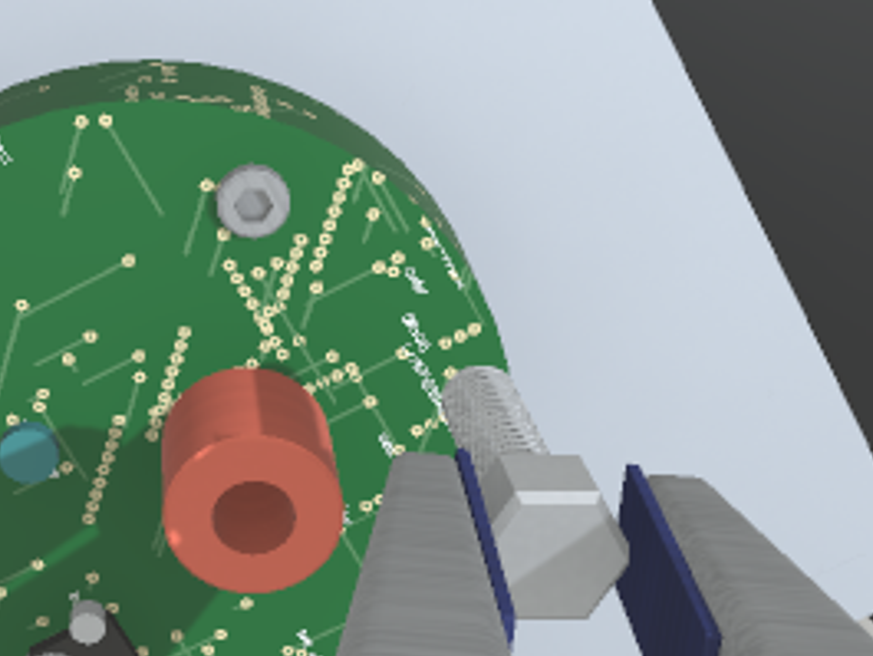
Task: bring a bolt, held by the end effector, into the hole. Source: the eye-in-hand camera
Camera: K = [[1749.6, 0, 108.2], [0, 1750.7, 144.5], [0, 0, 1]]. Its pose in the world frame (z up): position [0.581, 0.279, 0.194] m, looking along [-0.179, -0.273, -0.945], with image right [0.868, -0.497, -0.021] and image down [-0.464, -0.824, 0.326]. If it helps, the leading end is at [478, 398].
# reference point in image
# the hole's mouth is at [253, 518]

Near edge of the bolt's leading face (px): [471, 364]
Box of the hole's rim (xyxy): [211, 481, 295, 554]
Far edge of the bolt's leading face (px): [484, 431]
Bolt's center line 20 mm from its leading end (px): [540, 532]
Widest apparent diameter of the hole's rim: 84 px
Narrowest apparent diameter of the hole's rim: 73 px
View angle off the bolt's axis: 29 degrees
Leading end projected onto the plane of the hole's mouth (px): [447, 318]
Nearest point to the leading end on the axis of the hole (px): [264, 614]

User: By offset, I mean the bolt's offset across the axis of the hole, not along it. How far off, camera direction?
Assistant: 15.2 mm too close to the camera.

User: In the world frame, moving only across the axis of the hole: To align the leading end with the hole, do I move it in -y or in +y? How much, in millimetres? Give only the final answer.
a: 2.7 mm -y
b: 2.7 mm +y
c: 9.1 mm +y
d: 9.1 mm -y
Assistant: d

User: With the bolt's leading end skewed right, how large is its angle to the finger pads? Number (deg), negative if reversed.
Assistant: -5

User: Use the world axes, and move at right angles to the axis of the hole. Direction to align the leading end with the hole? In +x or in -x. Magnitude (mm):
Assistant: -x, 23.6 mm

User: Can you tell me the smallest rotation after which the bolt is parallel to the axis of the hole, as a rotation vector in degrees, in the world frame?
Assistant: [0, -2, 0]

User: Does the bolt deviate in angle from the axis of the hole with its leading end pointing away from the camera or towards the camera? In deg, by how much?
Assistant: Away, 1 degree

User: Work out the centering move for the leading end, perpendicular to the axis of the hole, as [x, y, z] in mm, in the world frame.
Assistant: [-23.6, -9.1, 0.0]

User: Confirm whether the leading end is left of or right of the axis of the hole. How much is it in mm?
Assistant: Right, 20.2 mm

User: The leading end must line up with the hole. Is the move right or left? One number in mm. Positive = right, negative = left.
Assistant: -20.2
